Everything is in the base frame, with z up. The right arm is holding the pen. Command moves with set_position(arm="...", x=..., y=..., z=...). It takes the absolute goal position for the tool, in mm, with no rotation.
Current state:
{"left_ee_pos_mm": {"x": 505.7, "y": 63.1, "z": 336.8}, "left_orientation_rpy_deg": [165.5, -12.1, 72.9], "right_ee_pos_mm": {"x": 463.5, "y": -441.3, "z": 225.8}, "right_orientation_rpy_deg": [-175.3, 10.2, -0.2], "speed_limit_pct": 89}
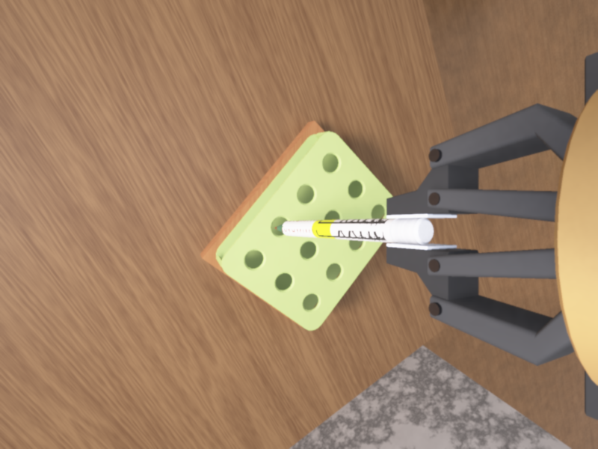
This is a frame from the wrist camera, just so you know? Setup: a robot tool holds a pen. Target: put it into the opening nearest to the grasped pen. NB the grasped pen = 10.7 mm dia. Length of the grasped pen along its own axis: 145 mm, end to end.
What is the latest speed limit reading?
89%
